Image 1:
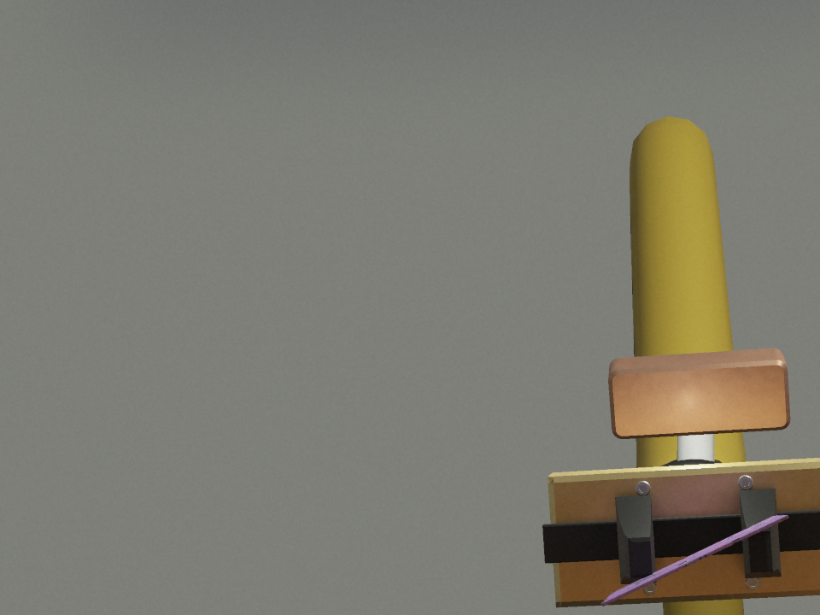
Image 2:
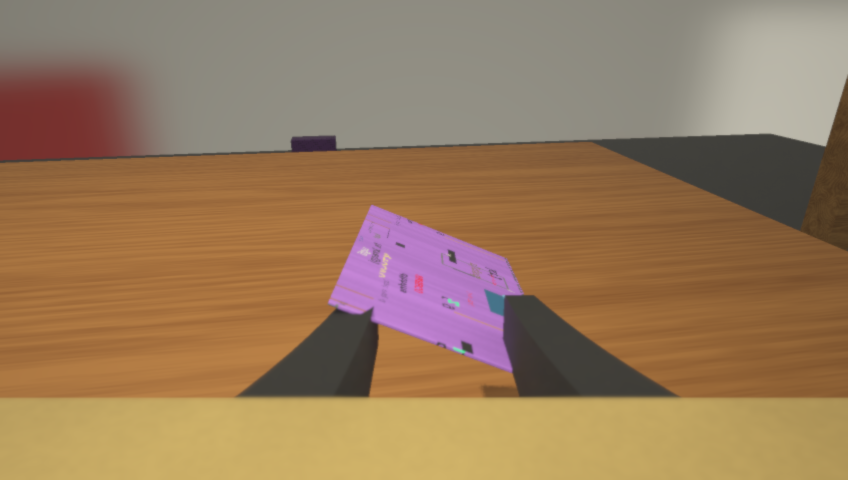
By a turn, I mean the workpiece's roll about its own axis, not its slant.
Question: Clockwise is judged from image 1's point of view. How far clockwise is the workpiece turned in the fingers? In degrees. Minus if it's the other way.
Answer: -22
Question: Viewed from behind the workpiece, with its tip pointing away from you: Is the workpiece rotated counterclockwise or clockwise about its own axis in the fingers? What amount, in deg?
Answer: Clockwise, 22°
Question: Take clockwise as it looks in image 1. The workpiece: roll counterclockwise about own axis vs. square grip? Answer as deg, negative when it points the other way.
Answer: 22
